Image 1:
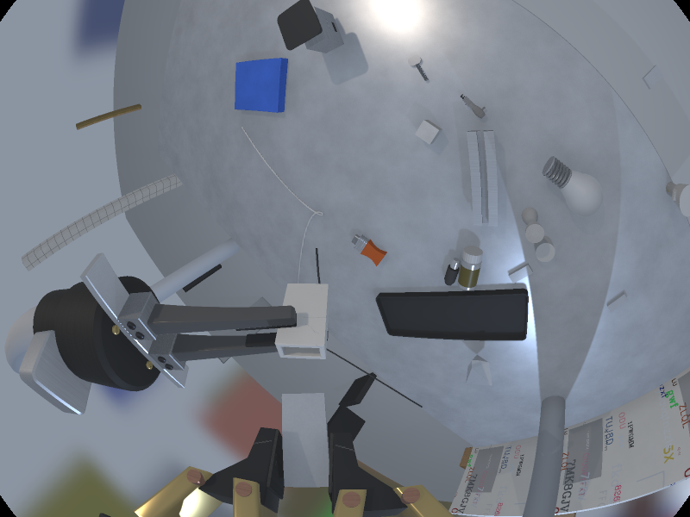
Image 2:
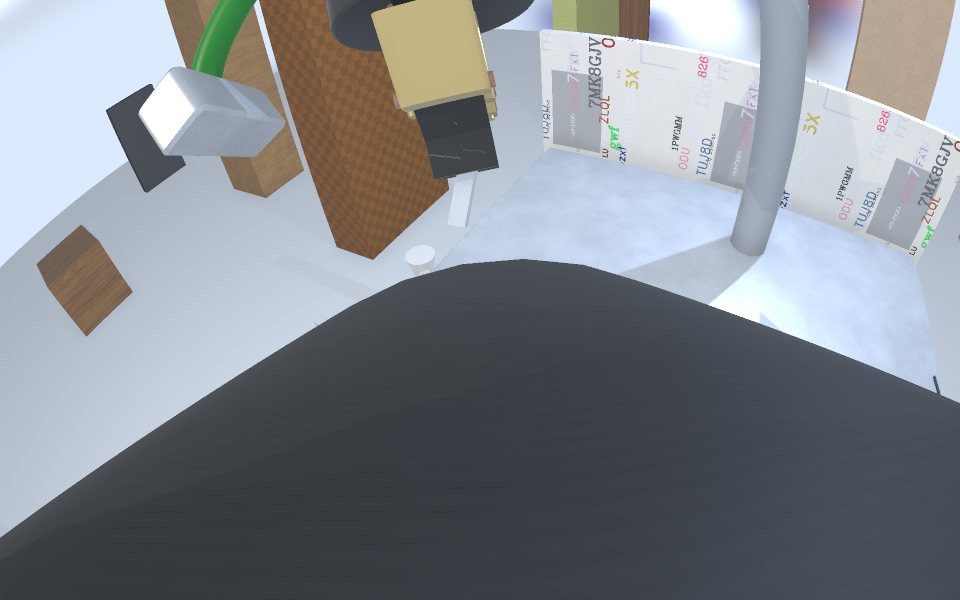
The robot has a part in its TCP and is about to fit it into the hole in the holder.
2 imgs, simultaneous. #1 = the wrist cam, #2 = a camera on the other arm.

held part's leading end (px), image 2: (458, 225)
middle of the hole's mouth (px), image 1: (300, 352)
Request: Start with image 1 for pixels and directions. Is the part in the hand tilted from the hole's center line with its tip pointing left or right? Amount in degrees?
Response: 7 degrees left
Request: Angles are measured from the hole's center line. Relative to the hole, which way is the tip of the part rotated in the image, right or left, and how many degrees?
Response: Left, 7 degrees
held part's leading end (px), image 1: (303, 394)
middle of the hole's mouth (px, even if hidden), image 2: (493, 304)
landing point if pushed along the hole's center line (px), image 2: (459, 300)
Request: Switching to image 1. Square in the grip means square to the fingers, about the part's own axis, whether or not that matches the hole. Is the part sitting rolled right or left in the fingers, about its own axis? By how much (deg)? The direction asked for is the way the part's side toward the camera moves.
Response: 0 degrees
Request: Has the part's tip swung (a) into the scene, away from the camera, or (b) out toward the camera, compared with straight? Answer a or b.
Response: b
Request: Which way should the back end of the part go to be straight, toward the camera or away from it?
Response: Toward the camera, by 10°.
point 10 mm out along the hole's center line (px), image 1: (298, 372)
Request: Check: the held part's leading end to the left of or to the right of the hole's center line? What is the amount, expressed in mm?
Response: 2.9 mm right
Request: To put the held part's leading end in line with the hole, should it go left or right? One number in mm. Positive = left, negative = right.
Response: 2.9
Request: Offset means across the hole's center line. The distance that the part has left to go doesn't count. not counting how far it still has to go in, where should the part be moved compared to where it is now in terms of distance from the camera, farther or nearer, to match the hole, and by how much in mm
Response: farther, 12.1 mm
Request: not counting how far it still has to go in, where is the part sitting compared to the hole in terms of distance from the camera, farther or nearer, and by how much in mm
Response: nearer, 12.1 mm
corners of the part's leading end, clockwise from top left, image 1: (281, 393), (324, 392), (325, 395), (284, 396)
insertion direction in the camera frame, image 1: [0.00, -0.62, 0.78]
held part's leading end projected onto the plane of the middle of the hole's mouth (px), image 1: (309, 338)
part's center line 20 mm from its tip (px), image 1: (306, 450)
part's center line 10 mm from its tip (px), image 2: (463, 194)
